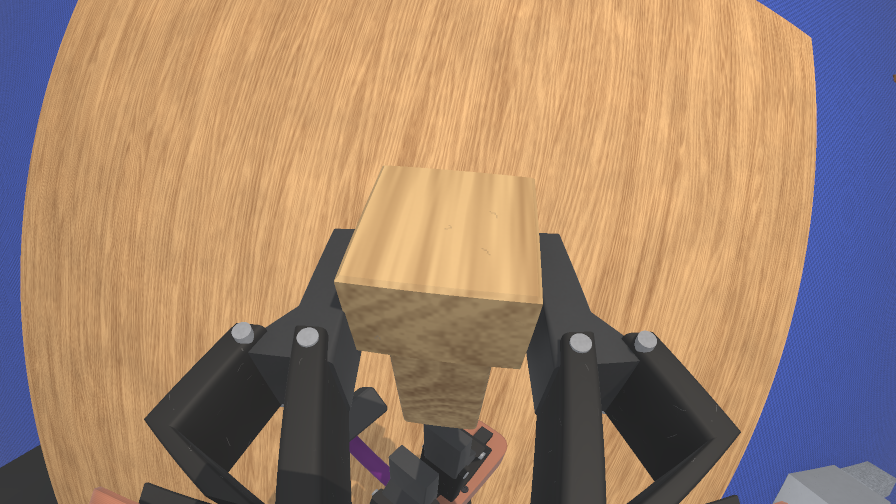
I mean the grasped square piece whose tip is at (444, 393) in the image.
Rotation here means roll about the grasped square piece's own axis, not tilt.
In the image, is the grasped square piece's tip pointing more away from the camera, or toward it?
Away

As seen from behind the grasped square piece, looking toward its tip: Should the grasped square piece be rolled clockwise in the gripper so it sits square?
No

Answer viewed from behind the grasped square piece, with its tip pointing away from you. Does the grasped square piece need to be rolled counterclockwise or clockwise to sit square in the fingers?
Counterclockwise

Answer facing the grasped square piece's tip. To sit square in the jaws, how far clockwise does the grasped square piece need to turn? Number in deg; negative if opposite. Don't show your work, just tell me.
6
